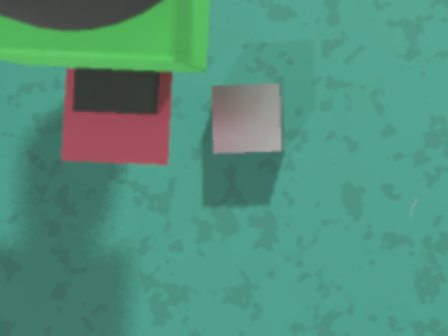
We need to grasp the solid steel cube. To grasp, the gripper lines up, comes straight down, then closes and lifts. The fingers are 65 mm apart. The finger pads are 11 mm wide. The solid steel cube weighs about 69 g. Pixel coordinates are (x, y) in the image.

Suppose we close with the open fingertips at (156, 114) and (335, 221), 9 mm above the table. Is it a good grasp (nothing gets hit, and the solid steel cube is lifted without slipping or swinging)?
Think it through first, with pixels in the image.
Way in: clear.
The fingers overlap it by 11 mm from their tips.
They meet a corner or a slope.
That's too steep for friction to hold.
Answer: No
